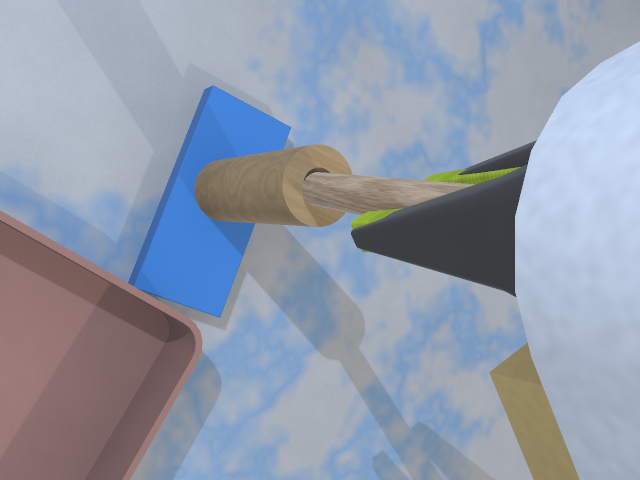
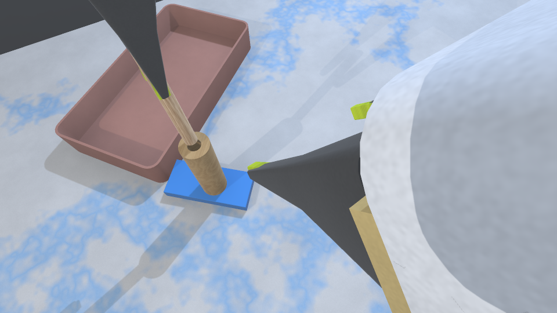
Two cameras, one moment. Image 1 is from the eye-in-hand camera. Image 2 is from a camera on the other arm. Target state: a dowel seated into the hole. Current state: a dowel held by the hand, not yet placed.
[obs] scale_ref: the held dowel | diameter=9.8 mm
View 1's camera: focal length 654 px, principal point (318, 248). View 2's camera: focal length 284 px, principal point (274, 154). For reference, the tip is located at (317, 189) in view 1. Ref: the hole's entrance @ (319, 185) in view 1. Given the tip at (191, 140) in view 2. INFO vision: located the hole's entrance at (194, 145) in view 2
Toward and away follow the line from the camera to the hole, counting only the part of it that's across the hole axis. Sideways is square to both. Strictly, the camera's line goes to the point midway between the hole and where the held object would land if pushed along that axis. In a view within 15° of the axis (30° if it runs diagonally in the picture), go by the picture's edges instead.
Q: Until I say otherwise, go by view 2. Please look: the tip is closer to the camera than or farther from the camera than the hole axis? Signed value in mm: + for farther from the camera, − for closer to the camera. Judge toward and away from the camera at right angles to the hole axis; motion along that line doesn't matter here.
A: 3

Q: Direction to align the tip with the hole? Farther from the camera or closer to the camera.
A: Closer

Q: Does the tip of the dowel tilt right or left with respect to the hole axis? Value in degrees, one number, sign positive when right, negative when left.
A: 1

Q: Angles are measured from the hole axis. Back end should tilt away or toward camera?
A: toward

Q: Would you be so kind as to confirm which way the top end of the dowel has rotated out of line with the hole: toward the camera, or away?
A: Away
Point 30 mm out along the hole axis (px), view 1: (377, 182)
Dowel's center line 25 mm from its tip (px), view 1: (353, 194)
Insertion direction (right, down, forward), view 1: [-0.49, -0.06, 0.87]
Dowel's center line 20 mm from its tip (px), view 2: (181, 122)
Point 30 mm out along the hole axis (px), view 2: (182, 122)
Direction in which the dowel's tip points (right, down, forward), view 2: [0.12, 0.58, 0.81]
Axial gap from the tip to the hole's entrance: 3 mm
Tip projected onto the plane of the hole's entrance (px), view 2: (192, 142)
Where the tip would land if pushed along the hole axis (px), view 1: (312, 189)
